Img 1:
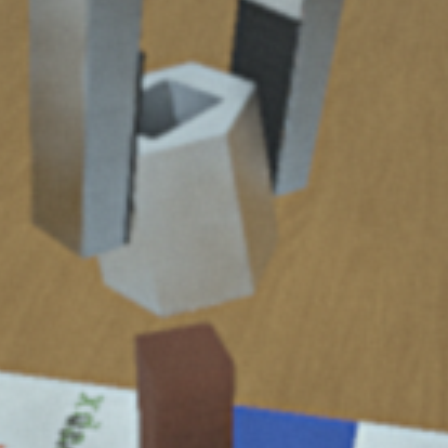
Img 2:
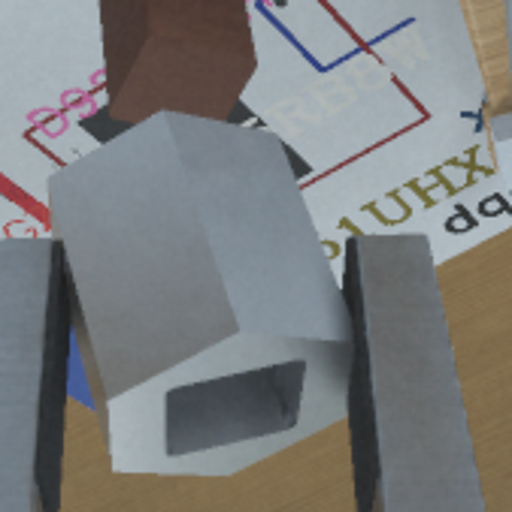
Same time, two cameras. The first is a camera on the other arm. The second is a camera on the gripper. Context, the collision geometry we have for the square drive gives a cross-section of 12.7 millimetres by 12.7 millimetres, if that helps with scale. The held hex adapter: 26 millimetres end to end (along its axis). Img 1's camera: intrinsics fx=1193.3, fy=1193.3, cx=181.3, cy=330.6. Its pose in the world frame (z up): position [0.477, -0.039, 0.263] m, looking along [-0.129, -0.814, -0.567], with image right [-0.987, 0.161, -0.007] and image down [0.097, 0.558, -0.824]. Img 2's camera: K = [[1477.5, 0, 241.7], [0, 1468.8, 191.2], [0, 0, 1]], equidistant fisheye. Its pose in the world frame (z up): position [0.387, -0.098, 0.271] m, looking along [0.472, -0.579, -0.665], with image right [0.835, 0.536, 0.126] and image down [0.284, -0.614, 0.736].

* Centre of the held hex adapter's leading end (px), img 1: [192, 263]
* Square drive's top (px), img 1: [184, 350]
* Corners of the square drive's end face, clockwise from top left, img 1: [133, 335], [210, 321], [237, 366], [155, 382]
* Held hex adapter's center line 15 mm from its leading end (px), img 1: [174, 177]
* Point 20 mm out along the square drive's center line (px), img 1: [183, 237]
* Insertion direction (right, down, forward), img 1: [0.01, 0.82, 0.57]
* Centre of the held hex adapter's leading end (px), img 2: [162, 194]
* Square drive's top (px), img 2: [182, 89]
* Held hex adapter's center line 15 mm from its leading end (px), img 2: [201, 313]
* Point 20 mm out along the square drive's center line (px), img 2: [202, 229]
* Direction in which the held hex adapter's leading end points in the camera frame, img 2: [-0.28, -0.76, 0.58]
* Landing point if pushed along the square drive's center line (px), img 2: [151, 103]
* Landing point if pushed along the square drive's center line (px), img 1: [193, 337]
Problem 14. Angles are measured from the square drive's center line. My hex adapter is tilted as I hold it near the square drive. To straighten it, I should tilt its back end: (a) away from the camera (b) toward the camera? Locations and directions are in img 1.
a
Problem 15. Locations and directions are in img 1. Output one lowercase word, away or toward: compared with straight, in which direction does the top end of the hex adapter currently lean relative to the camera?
toward
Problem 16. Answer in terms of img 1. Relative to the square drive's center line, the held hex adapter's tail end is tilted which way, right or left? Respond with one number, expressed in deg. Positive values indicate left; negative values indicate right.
9.8
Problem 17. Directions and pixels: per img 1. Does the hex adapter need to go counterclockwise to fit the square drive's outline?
No
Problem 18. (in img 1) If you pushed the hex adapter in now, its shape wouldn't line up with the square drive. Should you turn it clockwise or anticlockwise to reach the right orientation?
Turn it clockwise.
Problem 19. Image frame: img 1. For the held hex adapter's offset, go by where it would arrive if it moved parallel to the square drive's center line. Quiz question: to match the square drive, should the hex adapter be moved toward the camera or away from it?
Toward it
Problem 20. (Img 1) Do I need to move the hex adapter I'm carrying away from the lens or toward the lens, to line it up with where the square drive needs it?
I need to move it toward the lens.
